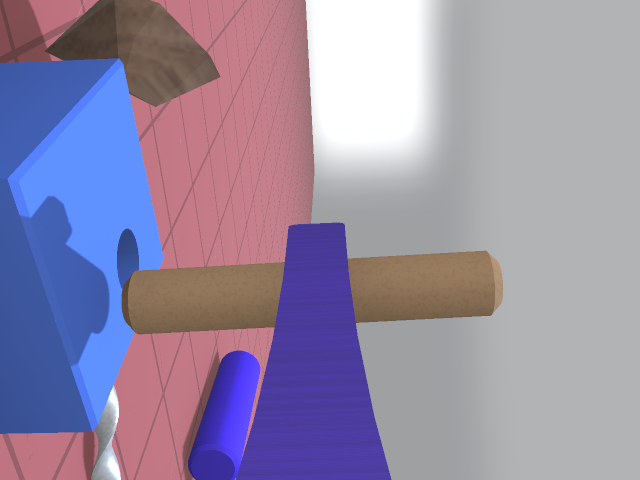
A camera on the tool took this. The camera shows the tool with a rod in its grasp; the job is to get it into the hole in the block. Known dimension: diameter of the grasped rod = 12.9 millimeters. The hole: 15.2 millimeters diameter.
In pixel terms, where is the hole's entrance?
(128, 261)
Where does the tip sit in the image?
(128, 302)
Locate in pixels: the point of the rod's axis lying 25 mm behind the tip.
(251, 296)
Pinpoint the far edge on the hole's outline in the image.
(139, 262)
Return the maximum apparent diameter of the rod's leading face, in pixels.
44
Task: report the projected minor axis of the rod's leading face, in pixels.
15
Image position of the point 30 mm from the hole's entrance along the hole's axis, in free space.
(259, 257)
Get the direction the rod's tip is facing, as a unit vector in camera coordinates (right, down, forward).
[-1.00, 0.06, 0.04]
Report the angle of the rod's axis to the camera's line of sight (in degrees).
71
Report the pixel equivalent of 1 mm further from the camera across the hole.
1.5
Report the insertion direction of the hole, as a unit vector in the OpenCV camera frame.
[-1.00, 0.03, 0.04]
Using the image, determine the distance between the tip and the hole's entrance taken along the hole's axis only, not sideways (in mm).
5.3
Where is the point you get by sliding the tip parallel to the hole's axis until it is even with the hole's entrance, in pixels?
(103, 303)
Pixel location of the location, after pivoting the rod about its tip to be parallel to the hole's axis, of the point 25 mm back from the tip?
(251, 299)
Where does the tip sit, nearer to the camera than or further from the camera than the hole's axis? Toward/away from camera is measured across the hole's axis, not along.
nearer
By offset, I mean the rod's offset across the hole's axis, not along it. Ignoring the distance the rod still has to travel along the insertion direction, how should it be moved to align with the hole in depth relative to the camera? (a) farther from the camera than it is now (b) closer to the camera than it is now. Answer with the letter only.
a
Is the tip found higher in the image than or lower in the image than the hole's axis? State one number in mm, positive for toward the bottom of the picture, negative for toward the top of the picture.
8.8
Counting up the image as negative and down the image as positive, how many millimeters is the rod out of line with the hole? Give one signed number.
+8.8 mm
